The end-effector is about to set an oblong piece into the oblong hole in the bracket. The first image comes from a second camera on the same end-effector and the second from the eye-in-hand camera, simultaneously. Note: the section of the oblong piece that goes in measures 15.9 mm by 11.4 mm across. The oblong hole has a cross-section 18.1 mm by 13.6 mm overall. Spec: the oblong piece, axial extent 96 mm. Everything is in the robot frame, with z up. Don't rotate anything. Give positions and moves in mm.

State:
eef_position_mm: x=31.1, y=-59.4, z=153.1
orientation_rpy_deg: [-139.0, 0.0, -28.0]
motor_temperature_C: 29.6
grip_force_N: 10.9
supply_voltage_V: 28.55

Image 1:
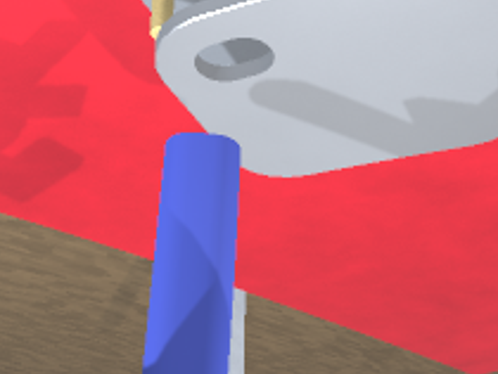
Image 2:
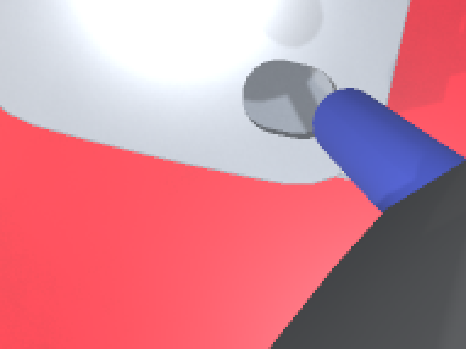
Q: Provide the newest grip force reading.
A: 10.9 N

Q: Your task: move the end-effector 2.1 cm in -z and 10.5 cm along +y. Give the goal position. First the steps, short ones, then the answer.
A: Now at x=31.1, y=-59.4, z=153.1
Move by x=0.0, y=105.0, z=-21.0
x: 31.1 + 0.0 = 31.1
y: -59.4 + 105.0 = 45.6
z: 153.1 - 21.0 = 132.1
Answer: x=31.1, y=45.6, z=132.1
